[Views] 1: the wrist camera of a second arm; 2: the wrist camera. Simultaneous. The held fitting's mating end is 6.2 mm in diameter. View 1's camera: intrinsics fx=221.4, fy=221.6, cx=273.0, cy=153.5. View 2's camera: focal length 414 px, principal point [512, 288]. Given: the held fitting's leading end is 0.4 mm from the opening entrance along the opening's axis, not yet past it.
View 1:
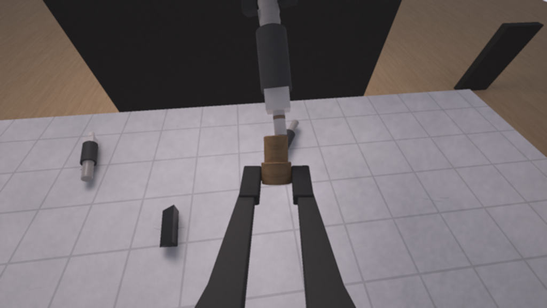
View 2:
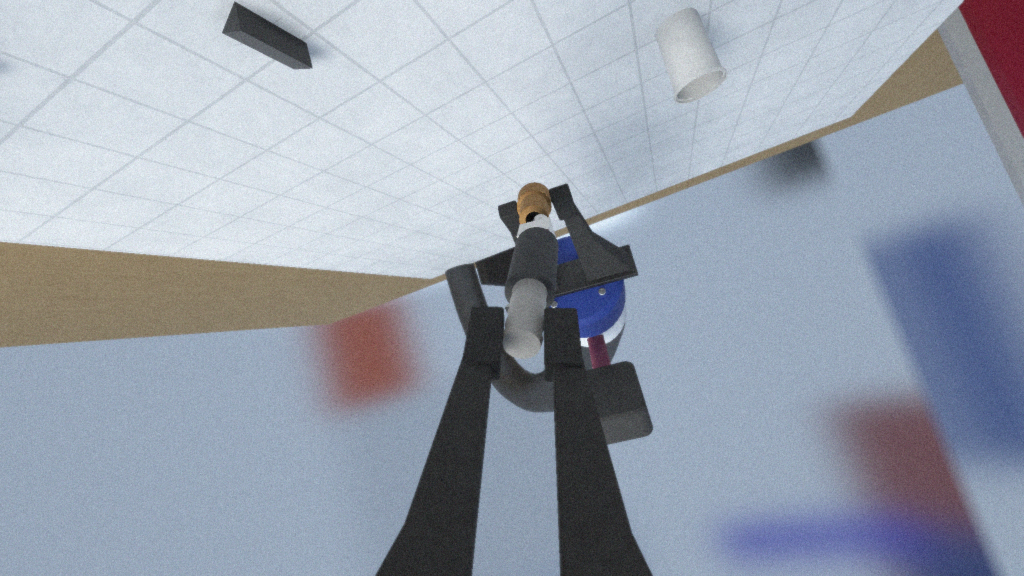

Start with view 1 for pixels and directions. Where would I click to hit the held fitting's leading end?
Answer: [280, 135]
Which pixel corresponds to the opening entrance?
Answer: [275, 136]
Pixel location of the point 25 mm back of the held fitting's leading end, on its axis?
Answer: [276, 86]
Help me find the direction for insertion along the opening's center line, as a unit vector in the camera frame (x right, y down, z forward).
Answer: [0.02, 1.00, -0.01]
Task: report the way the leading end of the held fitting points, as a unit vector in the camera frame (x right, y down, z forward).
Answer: [0.09, 1.00, -0.02]
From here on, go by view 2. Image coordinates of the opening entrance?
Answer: [534, 219]
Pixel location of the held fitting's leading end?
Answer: [541, 220]
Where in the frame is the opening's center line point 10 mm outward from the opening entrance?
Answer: [533, 230]
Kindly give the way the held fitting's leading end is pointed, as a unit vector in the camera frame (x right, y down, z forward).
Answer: [0.12, -0.55, 0.82]
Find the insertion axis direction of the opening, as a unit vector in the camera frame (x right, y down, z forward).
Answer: [0.05, -0.55, 0.84]
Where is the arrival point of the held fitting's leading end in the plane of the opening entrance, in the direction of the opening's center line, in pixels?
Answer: [541, 220]
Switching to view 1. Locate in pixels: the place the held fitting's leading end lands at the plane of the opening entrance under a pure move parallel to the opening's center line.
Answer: [280, 135]
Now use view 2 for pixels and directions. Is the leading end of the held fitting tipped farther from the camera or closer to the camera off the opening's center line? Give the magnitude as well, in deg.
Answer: 0.4° closer
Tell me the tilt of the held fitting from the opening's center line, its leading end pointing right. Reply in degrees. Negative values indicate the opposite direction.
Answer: 4.3
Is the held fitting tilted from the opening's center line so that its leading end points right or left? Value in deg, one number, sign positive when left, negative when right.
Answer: -4.3
